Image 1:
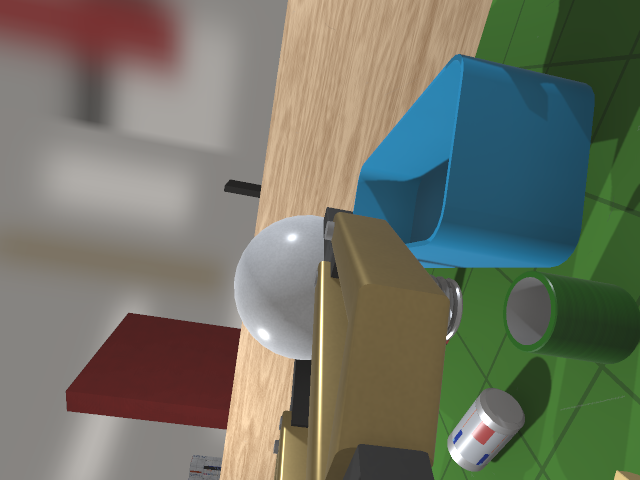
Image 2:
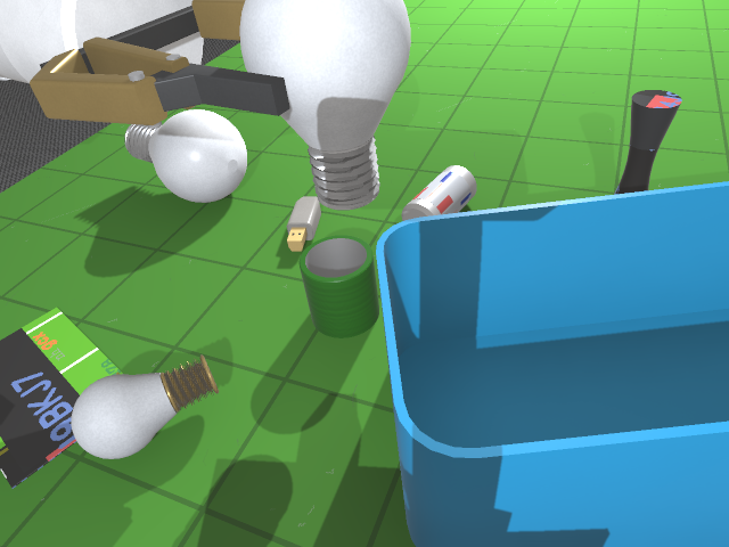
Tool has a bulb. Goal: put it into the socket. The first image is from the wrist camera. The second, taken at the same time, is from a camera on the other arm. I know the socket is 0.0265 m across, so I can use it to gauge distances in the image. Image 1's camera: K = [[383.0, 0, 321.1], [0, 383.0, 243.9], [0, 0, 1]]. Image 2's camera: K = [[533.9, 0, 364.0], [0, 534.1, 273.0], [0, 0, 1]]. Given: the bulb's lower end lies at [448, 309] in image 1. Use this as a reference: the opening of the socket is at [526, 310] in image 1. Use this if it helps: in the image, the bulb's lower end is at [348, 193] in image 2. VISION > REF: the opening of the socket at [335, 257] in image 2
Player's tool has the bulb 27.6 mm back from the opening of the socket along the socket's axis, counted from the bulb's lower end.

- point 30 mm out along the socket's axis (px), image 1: [454, 298]
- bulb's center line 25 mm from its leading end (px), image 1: [389, 299]
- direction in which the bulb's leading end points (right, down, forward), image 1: [0.98, 0.18, 0.11]
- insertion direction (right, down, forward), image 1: [0.98, 0.17, 0.11]
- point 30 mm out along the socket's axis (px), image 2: [325, 197]
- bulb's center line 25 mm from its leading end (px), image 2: [340, 135]
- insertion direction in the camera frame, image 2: [0.10, 0.75, 0.65]
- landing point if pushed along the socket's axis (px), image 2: [356, 247]
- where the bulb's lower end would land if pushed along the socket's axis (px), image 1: [511, 319]

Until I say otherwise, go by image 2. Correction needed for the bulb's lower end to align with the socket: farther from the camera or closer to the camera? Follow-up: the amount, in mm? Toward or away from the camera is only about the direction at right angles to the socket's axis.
4.2 mm closer

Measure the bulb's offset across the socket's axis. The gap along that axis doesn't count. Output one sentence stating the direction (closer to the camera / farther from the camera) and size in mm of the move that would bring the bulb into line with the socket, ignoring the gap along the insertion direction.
Move it 4.2 mm closer to the camera.

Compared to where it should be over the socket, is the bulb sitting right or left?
right

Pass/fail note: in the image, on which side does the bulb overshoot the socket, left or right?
Right
